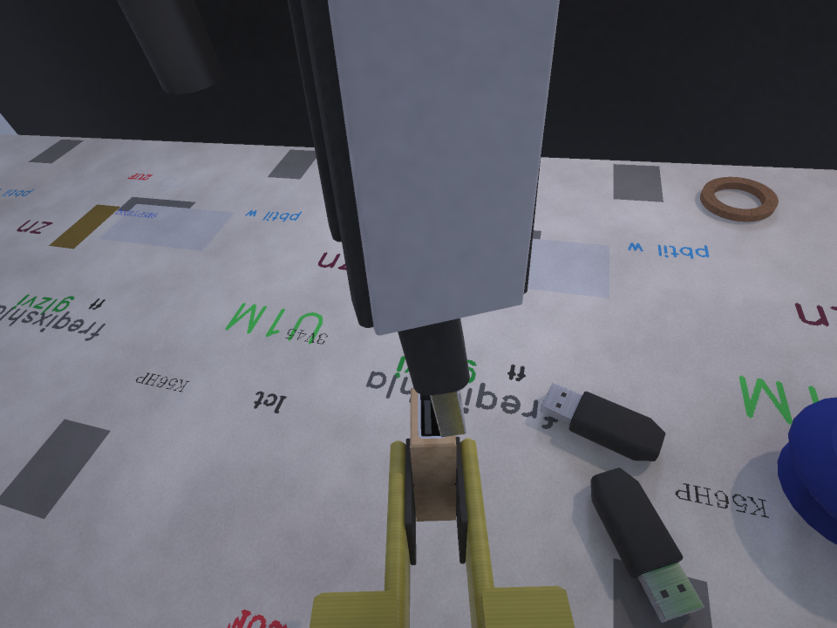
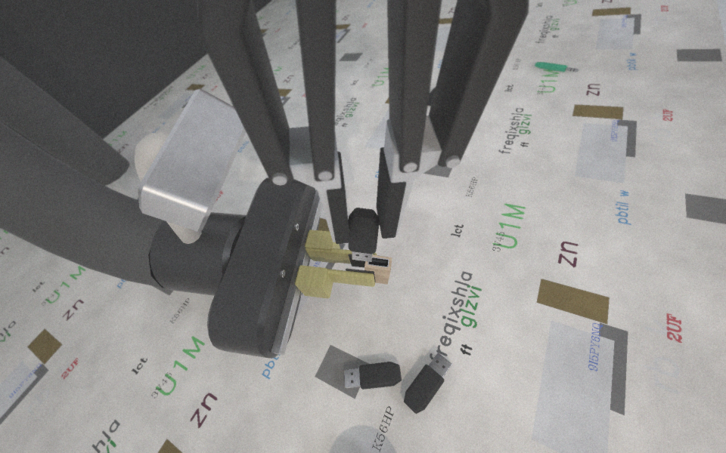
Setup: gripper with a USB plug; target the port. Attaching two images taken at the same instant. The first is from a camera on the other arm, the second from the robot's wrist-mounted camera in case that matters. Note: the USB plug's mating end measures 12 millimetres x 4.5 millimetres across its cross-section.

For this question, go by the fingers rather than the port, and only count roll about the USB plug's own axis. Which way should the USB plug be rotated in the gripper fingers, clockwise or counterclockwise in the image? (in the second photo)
Counterclockwise
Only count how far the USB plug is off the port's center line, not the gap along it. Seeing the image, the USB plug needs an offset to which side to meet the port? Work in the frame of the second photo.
The right
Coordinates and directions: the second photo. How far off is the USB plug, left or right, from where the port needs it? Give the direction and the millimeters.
10.3 mm left
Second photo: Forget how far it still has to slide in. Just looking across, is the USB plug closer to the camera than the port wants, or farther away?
closer
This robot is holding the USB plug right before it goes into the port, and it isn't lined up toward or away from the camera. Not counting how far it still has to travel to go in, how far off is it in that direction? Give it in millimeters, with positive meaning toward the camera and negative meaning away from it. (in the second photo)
+2.8 mm
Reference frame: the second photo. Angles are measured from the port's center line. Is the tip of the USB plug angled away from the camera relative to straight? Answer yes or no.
no
